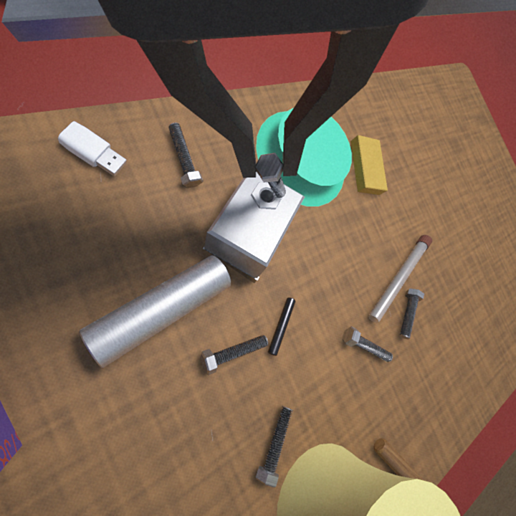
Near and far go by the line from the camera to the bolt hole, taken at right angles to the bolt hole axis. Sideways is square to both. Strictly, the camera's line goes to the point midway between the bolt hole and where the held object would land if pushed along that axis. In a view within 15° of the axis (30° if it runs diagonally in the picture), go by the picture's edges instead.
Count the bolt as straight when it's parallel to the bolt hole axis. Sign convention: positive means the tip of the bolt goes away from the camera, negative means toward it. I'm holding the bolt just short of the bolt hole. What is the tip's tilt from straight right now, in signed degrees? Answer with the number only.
23
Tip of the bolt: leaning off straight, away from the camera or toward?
Away
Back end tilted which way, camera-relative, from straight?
Toward the camera.
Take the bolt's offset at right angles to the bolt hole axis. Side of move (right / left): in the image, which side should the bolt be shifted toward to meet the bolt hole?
Left
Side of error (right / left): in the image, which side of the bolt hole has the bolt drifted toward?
Right
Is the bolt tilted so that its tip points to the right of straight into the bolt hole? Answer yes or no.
yes
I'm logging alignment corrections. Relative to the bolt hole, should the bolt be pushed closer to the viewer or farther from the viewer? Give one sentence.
It should be pushed closer to the viewer.
